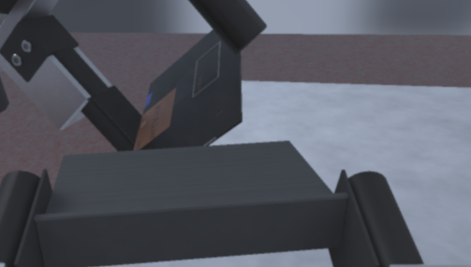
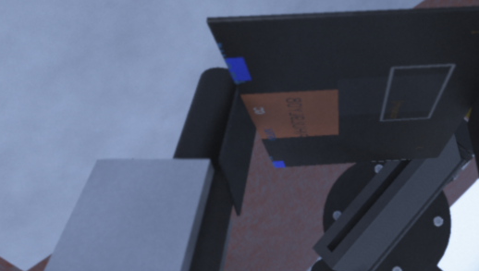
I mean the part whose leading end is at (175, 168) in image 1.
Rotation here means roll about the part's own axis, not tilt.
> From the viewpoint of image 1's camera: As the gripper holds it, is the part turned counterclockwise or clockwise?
clockwise
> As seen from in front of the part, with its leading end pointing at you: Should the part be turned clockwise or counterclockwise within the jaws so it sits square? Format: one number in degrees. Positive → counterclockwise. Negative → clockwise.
4.1
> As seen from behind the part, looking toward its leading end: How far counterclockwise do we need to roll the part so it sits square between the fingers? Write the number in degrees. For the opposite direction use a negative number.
-4.1
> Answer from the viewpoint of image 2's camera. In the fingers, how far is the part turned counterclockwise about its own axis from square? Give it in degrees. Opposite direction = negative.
4.1
